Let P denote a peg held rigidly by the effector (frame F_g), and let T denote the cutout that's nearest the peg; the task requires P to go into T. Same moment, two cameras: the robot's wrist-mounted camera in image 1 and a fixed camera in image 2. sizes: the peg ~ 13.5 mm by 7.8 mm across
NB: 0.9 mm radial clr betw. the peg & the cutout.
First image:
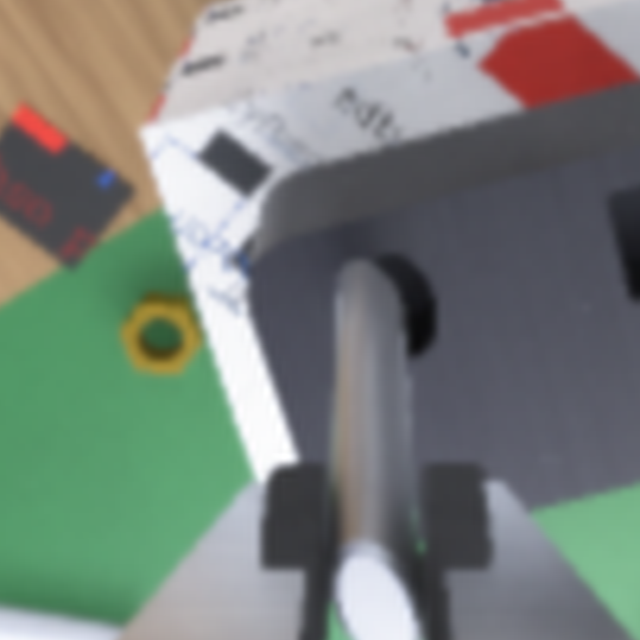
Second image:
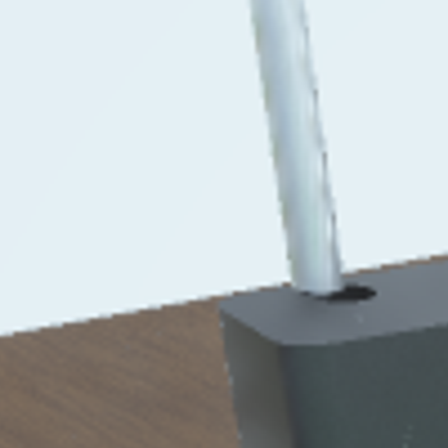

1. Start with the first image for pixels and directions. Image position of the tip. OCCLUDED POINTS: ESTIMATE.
[370, 303]
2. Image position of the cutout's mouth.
[400, 306]
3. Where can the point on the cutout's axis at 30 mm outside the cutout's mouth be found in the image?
[406, 389]
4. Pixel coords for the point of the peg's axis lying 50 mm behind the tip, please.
[373, 456]
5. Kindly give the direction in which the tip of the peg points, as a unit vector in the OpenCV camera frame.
[-0.01, -0.46, 0.89]
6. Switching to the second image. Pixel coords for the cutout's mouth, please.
[344, 293]
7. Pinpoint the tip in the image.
[319, 291]
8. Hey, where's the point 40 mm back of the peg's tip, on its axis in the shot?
[283, 47]
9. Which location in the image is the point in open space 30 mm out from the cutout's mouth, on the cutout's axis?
[318, 112]
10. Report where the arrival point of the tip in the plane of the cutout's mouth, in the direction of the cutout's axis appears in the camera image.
[319, 295]
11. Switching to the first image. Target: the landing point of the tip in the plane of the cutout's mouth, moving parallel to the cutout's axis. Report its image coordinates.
[370, 302]
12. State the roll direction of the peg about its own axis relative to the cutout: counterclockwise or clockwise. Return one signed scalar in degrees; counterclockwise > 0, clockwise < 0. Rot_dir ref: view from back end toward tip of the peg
+5
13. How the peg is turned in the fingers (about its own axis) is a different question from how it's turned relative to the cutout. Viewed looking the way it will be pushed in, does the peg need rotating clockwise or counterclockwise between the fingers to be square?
clockwise
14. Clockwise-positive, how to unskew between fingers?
+20°
